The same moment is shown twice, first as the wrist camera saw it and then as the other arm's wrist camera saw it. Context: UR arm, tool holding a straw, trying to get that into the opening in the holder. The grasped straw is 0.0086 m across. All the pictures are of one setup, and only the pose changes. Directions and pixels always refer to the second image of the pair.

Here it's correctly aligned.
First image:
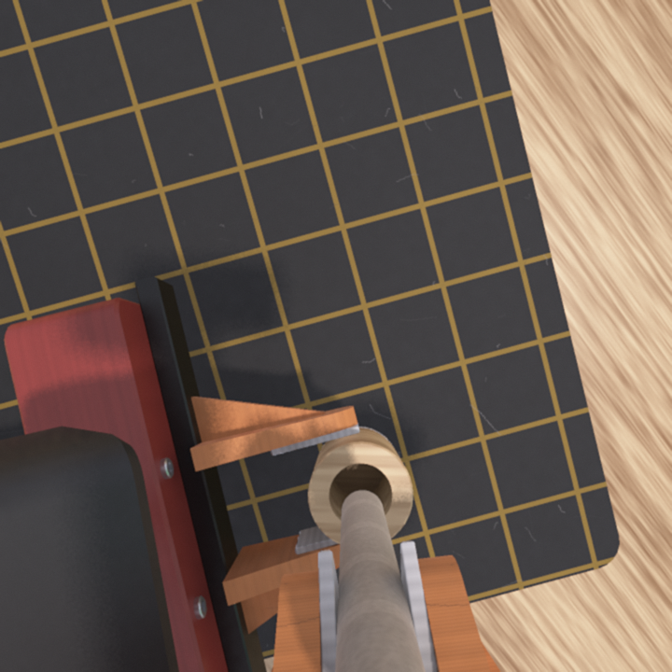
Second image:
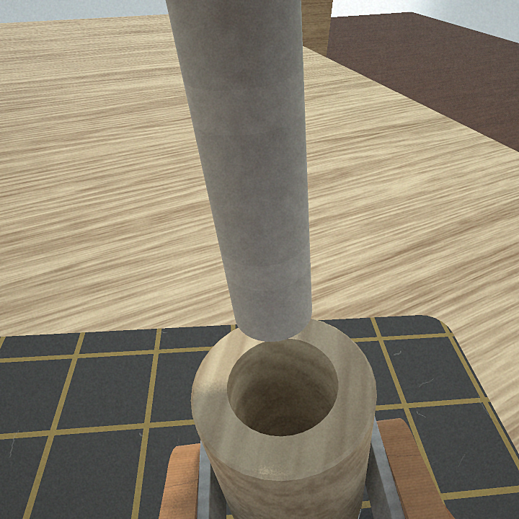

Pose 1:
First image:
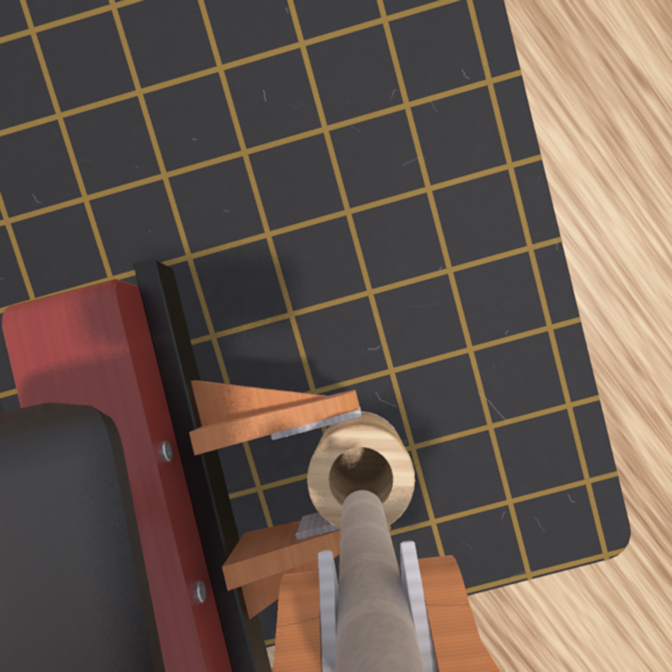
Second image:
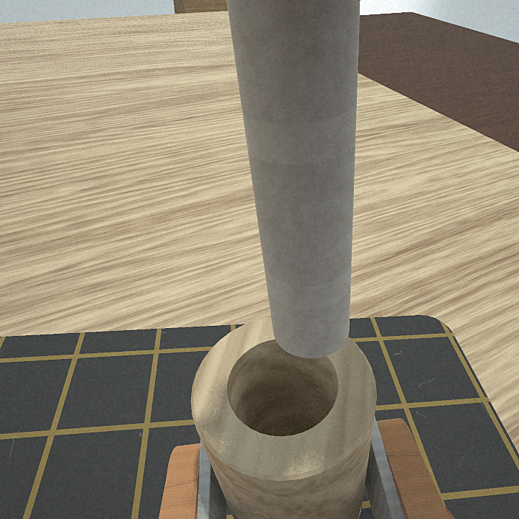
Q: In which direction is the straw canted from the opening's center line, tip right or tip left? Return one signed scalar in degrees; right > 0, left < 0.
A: 0
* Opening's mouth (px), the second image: (282, 382)
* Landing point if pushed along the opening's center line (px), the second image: (313, 383)

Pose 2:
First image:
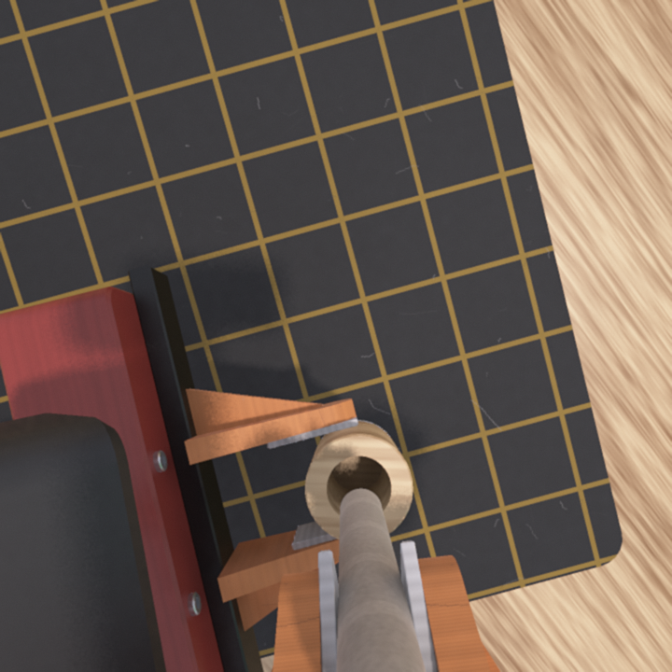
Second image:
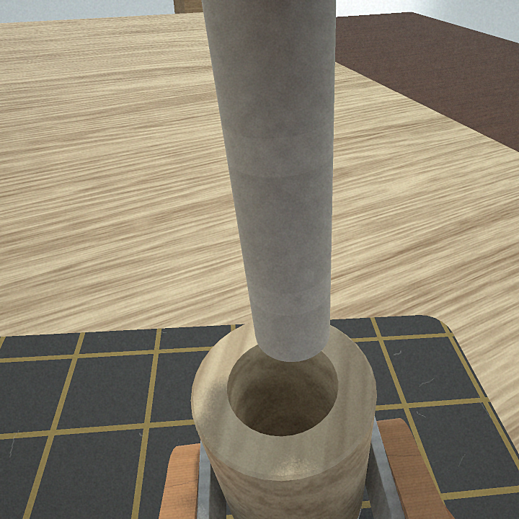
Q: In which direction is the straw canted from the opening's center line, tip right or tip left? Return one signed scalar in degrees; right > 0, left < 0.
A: -1
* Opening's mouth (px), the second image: (282, 382)
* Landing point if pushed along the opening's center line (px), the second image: (296, 382)

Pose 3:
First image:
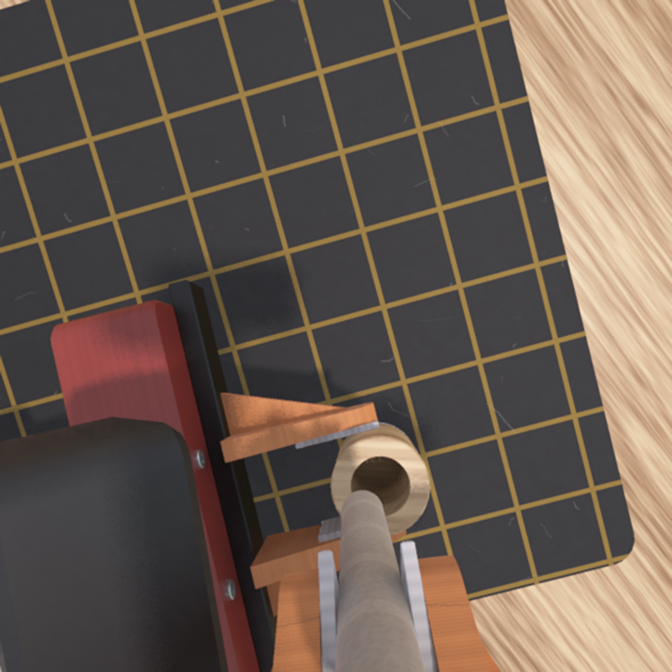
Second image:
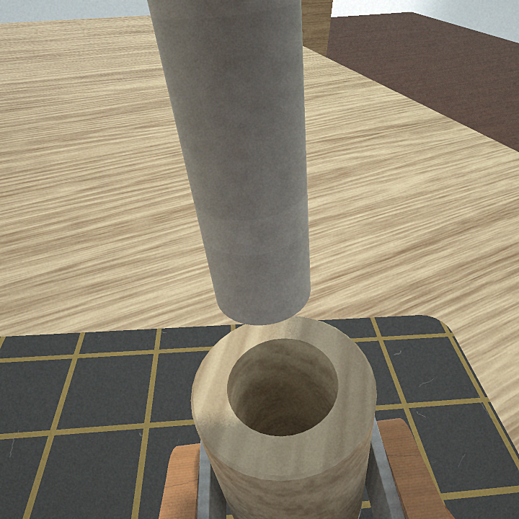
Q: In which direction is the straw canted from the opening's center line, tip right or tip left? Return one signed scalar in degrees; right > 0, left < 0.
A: 0
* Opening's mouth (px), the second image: (282, 382)
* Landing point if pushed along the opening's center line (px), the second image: (280, 412)
